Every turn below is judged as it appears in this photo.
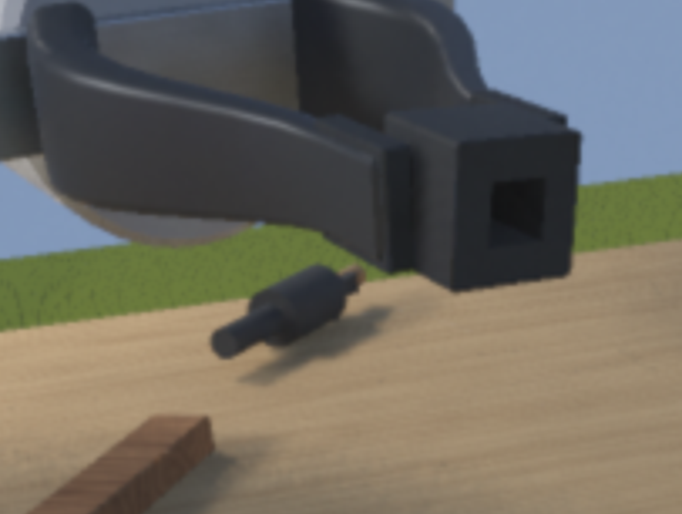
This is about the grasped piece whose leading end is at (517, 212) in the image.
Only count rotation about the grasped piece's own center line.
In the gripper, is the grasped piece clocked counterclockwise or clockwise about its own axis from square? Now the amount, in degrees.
Clockwise, 5°
